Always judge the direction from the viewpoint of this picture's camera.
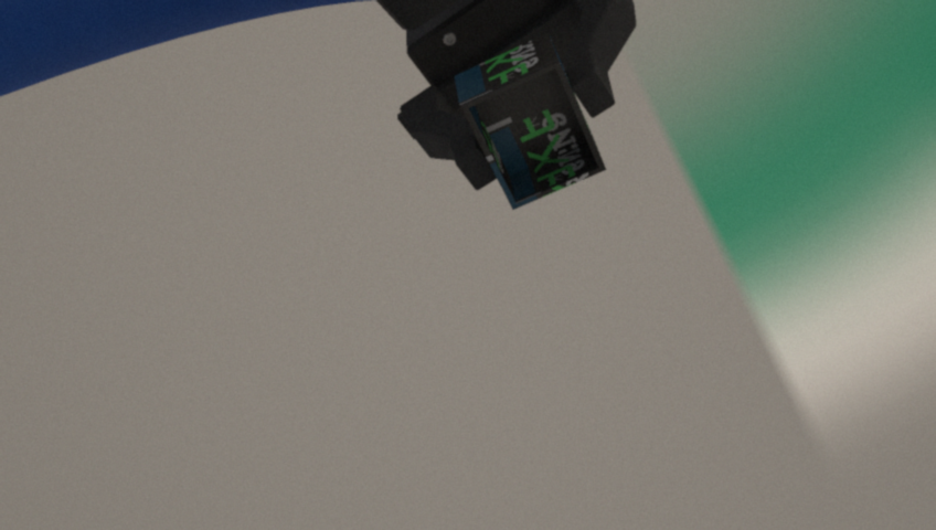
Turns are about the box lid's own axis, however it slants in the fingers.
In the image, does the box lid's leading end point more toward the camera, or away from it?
Toward
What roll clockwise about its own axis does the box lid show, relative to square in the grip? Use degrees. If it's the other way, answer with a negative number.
10
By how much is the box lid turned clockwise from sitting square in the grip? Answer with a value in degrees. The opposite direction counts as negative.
10
